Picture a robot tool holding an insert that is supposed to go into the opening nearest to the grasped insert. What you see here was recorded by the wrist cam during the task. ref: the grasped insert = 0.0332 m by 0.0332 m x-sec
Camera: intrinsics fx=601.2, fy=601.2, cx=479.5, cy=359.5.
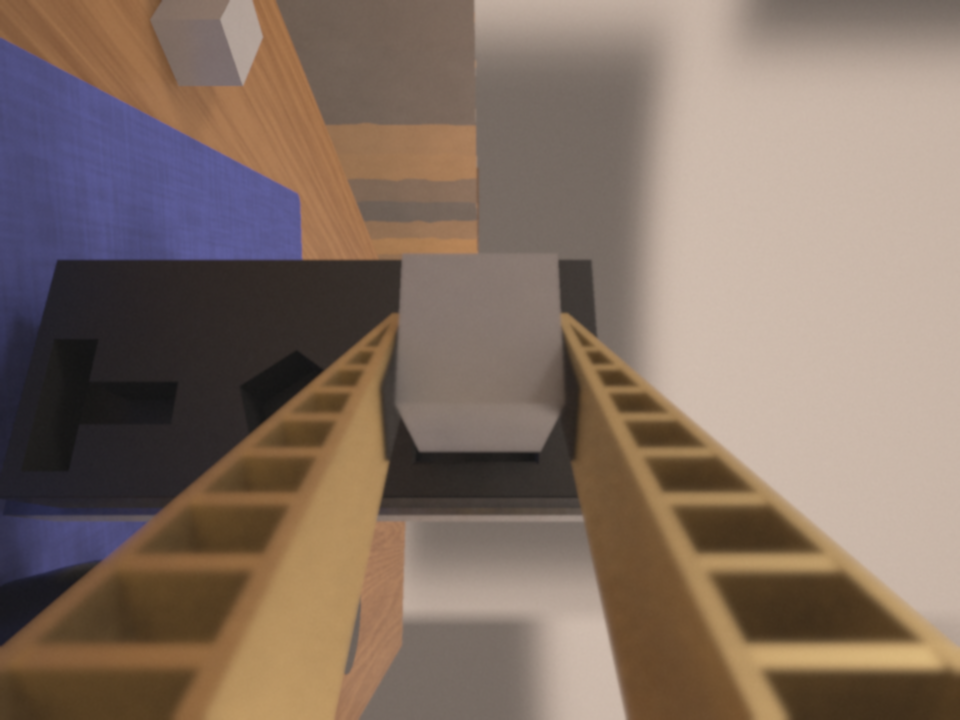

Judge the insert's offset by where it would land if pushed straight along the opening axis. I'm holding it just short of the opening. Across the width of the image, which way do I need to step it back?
To the left.
